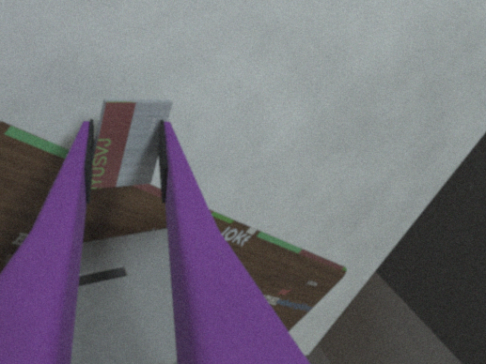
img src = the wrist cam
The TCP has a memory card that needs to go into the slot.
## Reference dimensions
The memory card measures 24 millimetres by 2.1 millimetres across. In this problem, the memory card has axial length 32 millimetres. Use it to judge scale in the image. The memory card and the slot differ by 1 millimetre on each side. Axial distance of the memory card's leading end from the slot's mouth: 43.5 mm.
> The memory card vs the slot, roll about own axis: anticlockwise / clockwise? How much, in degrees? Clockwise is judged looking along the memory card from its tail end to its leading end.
0 degrees

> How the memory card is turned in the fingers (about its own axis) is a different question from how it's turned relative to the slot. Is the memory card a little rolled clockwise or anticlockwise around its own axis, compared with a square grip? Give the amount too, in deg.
Anticlockwise, 24 degrees

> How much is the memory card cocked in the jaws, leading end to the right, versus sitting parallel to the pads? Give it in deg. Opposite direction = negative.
-12

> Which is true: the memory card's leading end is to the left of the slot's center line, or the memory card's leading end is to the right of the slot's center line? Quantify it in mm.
Left, 1 mm

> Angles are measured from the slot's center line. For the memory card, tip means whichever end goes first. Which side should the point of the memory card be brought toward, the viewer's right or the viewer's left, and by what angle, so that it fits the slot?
The viewer's left, 3°

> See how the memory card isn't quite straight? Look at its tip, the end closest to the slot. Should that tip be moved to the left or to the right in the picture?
Left

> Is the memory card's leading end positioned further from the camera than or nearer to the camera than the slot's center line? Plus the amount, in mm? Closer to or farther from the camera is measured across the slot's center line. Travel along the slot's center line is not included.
Further, 2 mm

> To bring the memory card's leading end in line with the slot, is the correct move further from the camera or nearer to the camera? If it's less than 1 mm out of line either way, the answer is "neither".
Nearer

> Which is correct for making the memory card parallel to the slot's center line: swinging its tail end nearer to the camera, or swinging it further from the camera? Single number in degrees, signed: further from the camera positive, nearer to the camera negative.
-7

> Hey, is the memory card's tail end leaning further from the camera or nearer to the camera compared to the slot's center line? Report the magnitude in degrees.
Further, 7 degrees

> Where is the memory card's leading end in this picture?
(118, 184)

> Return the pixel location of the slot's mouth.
(93, 277)

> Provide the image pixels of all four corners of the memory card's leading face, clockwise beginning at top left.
(84, 185), (148, 180), (150, 183), (86, 189)

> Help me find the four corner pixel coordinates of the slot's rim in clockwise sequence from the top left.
(58, 279), (122, 266), (126, 274), (61, 288)

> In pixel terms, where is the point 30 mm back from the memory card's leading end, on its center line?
(138, 106)

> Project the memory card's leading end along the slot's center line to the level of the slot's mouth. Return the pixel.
(91, 272)
